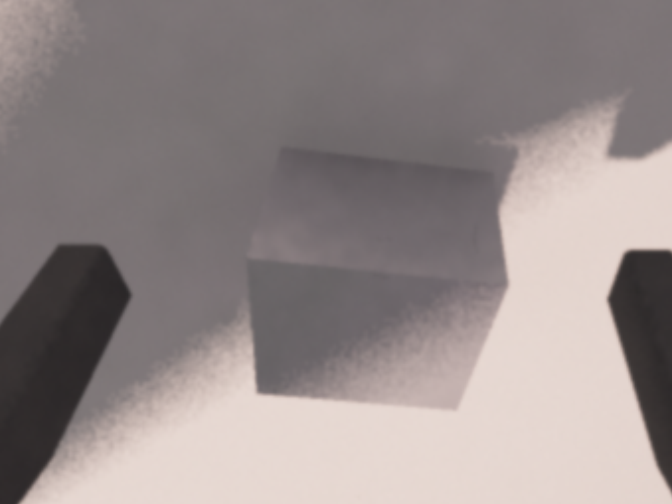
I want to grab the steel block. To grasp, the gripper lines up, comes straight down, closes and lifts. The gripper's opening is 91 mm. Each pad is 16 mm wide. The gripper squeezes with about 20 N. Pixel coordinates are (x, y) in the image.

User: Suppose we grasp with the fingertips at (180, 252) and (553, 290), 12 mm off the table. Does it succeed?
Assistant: Yes
